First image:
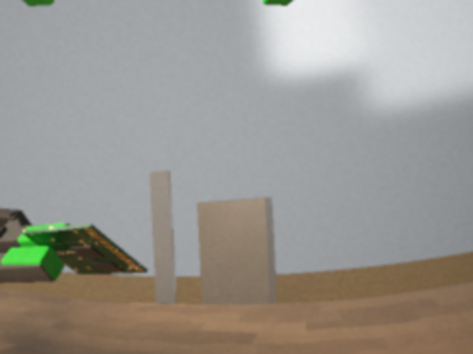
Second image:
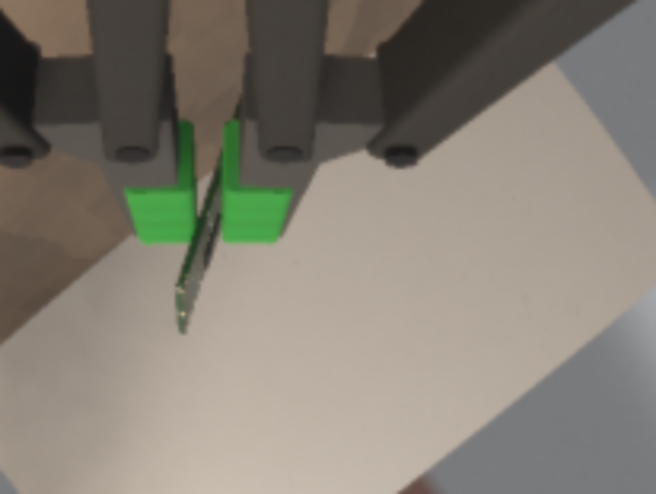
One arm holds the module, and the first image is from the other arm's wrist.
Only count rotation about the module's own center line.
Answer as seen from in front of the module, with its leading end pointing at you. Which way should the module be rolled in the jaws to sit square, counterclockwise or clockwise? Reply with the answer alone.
Clockwise
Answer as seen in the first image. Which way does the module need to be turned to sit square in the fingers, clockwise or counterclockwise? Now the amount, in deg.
Clockwise, 17°
